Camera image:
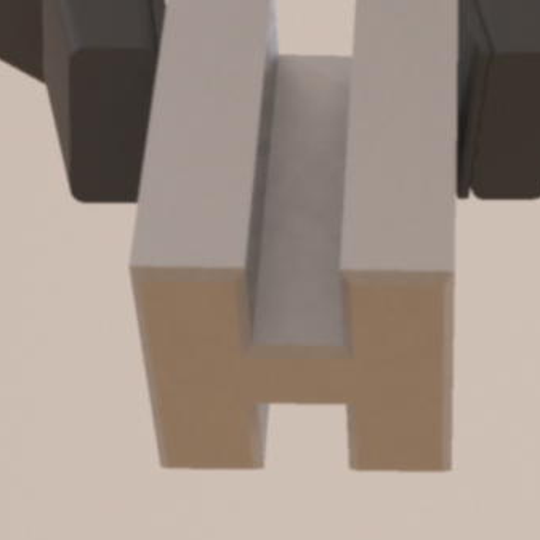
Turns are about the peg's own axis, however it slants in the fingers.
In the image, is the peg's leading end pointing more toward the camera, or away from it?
Toward
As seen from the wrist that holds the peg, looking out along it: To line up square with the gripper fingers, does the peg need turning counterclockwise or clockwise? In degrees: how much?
Counterclockwise, 7.5 degrees
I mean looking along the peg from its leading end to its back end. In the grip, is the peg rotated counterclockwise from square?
Yes
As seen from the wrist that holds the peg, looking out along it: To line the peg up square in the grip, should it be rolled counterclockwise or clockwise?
Counterclockwise
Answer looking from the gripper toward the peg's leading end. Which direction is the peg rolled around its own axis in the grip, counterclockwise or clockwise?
Clockwise
